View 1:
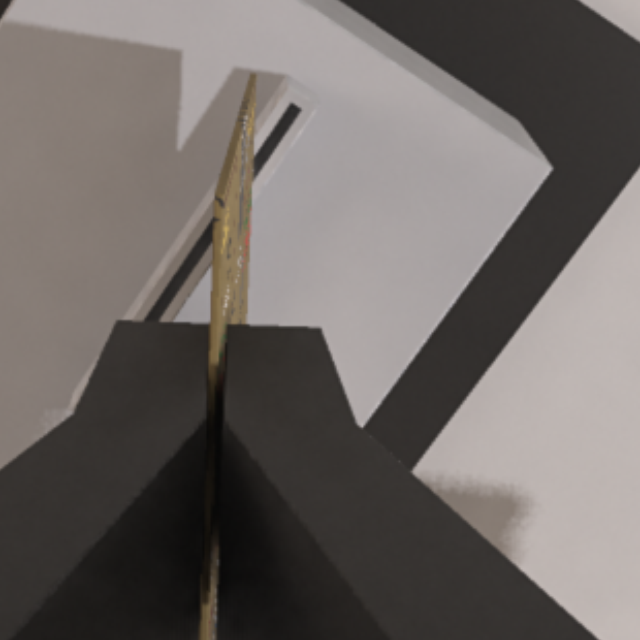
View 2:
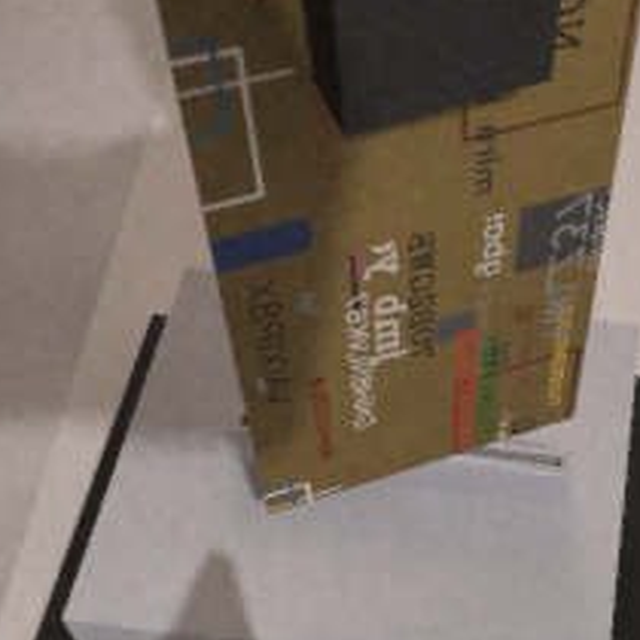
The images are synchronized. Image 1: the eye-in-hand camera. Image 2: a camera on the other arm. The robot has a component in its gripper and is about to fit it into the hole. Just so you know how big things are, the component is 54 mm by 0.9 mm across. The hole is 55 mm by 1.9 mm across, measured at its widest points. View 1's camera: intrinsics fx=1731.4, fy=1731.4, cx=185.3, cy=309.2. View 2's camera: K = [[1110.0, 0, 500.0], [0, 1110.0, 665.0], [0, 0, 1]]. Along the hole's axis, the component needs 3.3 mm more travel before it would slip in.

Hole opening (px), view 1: (190, 262)
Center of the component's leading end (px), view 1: (246, 262)
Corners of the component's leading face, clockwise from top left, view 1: (249, 83), (256, 83), (242, 432), (236, 432)
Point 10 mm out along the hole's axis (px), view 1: (186, 281)
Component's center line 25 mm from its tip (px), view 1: (238, 307)
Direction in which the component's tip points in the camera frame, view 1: [0.07, -0.26, 0.96]
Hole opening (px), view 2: (401, 441)
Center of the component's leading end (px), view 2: (425, 462)
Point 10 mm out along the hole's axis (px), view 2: (398, 402)
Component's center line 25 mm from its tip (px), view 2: (424, 352)
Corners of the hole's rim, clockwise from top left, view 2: (245, 416), (559, 457), (558, 466), (242, 425)
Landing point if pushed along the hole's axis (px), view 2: (426, 474)
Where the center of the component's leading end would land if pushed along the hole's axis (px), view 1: (246, 256)

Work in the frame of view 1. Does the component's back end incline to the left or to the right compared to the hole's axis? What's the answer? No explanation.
Left

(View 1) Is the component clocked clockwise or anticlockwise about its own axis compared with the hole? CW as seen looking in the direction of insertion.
Anticlockwise

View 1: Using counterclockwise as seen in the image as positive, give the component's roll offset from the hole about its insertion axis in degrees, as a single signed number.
31

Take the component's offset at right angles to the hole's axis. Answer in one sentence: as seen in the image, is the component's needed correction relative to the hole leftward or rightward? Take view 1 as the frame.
Its needed correction is leftward.

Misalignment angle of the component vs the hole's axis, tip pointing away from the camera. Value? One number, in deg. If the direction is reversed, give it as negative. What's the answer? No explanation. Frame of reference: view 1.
+1

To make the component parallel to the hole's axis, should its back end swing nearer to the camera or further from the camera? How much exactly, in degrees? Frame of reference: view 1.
1° further

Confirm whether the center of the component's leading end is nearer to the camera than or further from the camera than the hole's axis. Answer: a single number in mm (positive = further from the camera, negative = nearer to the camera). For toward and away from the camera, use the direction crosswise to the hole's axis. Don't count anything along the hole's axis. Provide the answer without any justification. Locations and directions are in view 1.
-2

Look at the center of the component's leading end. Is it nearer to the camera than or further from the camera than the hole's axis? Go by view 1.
Nearer

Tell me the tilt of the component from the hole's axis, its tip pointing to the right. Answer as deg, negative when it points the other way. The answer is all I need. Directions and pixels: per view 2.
-1
